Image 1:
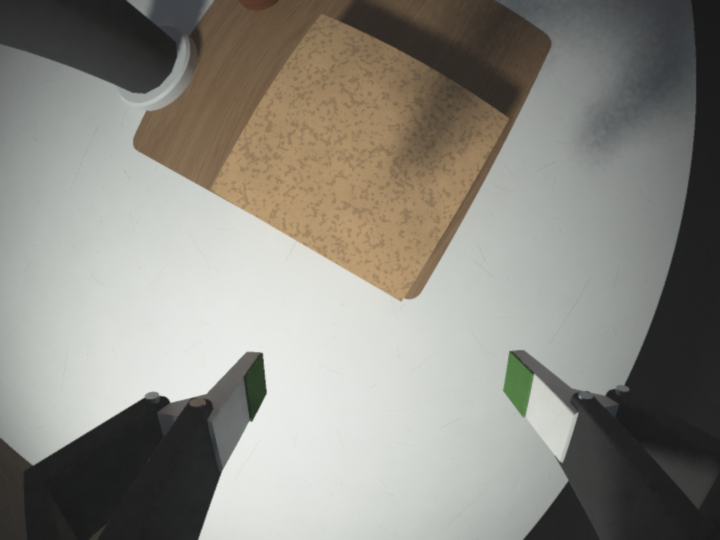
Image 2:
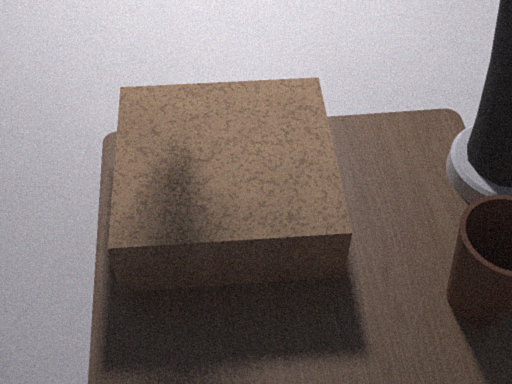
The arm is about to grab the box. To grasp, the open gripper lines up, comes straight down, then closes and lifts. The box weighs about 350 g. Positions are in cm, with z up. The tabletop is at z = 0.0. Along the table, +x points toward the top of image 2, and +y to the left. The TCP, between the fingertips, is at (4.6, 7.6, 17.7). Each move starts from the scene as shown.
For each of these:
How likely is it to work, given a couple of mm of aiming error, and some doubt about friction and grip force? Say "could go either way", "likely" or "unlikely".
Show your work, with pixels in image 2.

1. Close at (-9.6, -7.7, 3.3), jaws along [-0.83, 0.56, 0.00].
Open fingertips: (304, 285) and (370, 194)
Their height above the table: 3.3 cm
Way in: clear.
The fingers overlap it by 2.2 cm from their tips.
They meet a corner or a slope.
That's too steep for friction to hold.
Answer: unlikely

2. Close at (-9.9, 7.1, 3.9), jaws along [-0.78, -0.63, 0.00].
Open fingertips: (93, 193) and (166, 280)
Their height above the table: 3.9 cm
Way in: clear.
The fingers overlap it by 1.6 cm from their tips.
They meet a corner or a slope.
That's too steep for friction to hold.
Answer: unlikely
